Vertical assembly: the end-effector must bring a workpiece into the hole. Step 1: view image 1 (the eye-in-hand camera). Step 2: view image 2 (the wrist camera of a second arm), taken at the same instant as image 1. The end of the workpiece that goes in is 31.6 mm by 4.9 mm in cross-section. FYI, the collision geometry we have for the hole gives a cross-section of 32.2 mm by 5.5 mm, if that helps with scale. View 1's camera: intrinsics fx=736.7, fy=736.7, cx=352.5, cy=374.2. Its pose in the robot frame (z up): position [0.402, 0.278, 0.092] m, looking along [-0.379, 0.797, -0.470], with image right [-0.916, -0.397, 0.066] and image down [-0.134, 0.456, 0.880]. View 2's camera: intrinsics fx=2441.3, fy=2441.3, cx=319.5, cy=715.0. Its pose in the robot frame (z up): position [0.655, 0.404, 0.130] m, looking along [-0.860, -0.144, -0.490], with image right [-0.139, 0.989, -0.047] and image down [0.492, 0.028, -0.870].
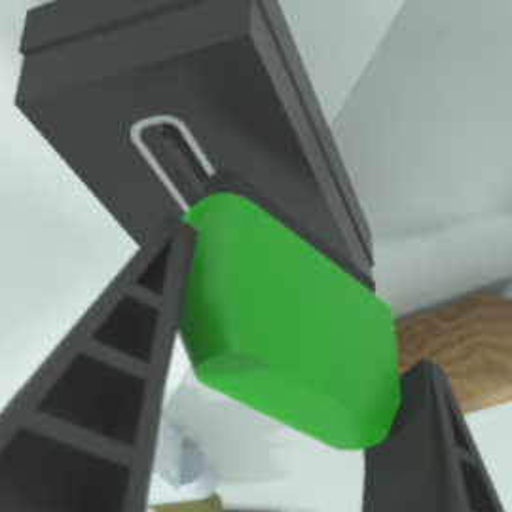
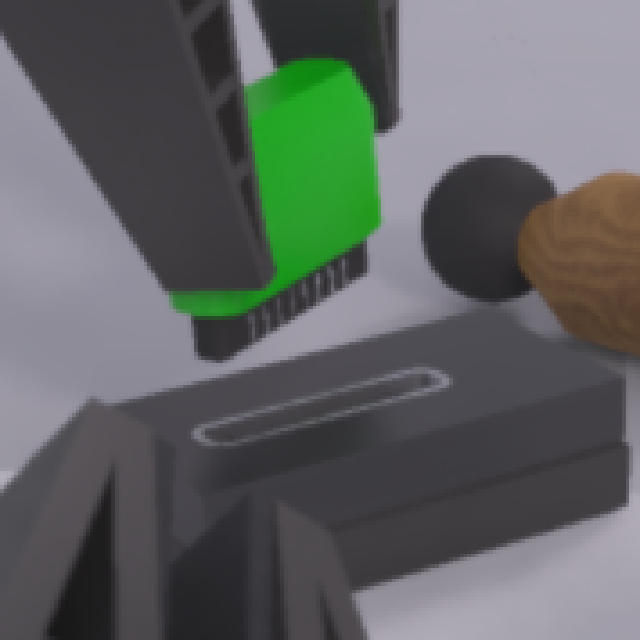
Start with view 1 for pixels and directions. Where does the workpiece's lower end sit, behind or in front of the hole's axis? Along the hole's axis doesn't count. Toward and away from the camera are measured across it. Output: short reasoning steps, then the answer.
View 1: leading end at (296, 237), hole at (208, 204)
View 2: leading end at (285, 313), hole at (324, 406)
Let g be the gap along the axis, d the offset away from view 1's camera, and s the offset to the right in view 1
s ≈ 12.6 mm
In view 1 it looks 3.5 mm out along the axis: 0.75 g + 0.65 d - 0.05 s = 3.5
In view 2 it looks -4.2 mm across the axis (right is positive): 0.99 d - 0.13 s = -4.2
Solving: g = 7.7 mm, d = -2.6 mm
Answer: in front
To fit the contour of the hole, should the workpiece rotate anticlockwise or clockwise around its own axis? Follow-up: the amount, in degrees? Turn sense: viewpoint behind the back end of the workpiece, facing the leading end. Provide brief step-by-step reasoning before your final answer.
Across its leading end, its midline runs from (284, 245) to (309, 229)
Matched to the hole, that would run from (280, 240) to (313, 233)
So it's rolled about 23° anticlockwise
Answer: 23 degrees clockwise
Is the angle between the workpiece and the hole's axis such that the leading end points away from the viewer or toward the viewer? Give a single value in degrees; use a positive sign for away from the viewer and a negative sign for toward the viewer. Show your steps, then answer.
Leading end at (296, 237)
20 mm back along its center line: (298, 356)
If it were straight, that would be at (301, 361)
The difference has a component of 4.6 px toward the viewer
At about 3.93 px/mm, that's 4.6 / 3.93 = 1.2 mm
Its back end leans asin(1.2 / 20) = 3° that way, so its leading end points away from the viewer
Answer: 3
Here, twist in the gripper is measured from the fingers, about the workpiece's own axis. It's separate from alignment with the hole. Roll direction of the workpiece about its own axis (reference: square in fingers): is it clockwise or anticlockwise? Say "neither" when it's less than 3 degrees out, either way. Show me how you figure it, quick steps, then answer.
Across its leading end, its midline runs from (284, 245) to (309, 229)
Square in the fingers, that would run from (287, 246) to (307, 227)
So it's rolled about 12° clockwise
Answer: clockwise
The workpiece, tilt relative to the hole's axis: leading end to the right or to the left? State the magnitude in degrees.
2 degrees right
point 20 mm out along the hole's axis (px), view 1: (204, 321)
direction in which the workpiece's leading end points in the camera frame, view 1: [-0.05, -0.85, 0.52]
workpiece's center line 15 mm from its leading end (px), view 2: (271, 196)
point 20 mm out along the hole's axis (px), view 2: (316, 246)
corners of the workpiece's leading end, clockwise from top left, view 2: (190, 358), (342, 265), (374, 270), (222, 365)
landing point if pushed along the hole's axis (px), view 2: (288, 371)
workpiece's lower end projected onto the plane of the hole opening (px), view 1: (295, 195)
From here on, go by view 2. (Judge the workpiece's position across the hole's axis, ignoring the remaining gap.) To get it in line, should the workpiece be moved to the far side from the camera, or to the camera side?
To the camera side, 12.1 mm.
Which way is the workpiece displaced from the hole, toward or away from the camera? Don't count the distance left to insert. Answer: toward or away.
away
